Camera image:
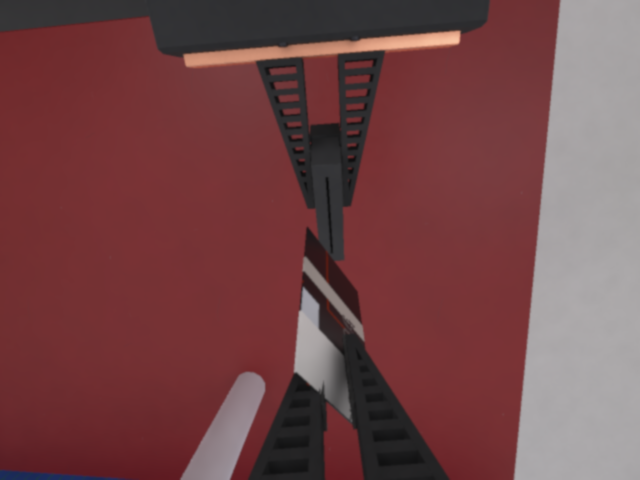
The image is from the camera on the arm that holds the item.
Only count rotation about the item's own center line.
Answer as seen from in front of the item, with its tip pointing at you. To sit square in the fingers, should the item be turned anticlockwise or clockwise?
anticlockwise
